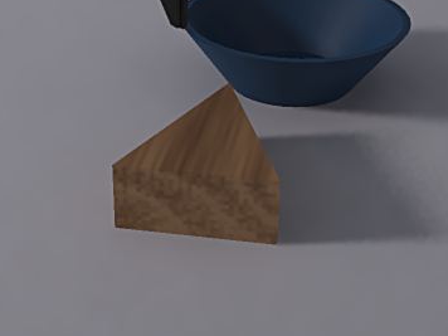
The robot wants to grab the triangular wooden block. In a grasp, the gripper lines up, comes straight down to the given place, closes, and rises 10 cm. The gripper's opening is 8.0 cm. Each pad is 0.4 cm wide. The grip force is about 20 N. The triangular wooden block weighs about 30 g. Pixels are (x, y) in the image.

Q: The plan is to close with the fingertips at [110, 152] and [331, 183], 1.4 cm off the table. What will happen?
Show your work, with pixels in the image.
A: Way in: clear.
The fingers overlap it by 1.1 cm from their tips.
Width at the pads: 3.8 cm
Once gripped, the pads press on it about 20° from head-on.
Weight: about 30 g
Center of mass: [207, 170], 0.1 cm horizontally from the middle of where it's gripped
The pads can hold that.
Answer: It's held firmly, and lifts cleanly.
